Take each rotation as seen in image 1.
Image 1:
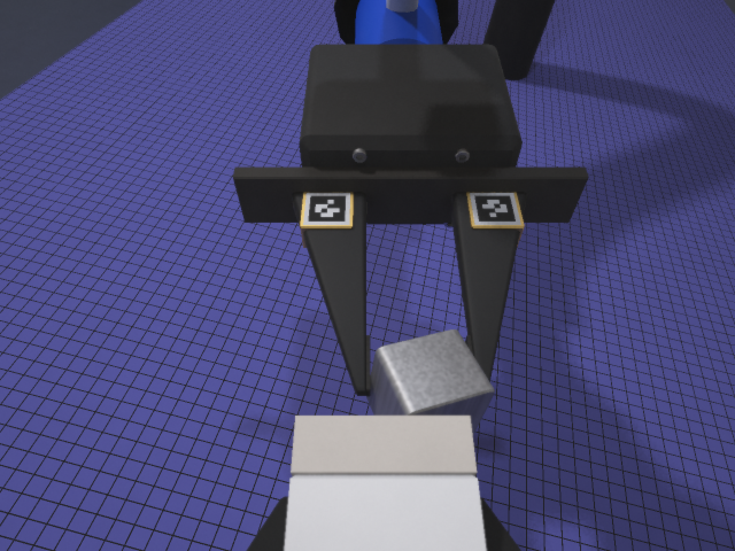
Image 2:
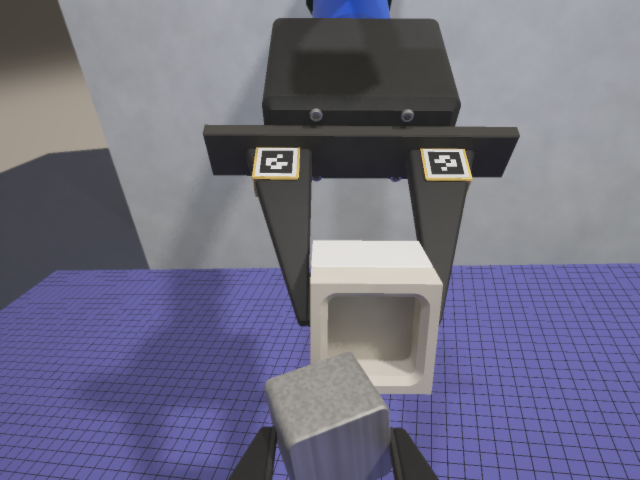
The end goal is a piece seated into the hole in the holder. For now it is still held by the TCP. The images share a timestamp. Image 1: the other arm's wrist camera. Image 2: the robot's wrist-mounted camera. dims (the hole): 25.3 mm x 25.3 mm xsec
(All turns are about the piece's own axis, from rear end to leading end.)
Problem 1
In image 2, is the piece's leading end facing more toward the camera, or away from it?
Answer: Away
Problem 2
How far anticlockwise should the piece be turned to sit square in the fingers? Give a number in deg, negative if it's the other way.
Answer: 7
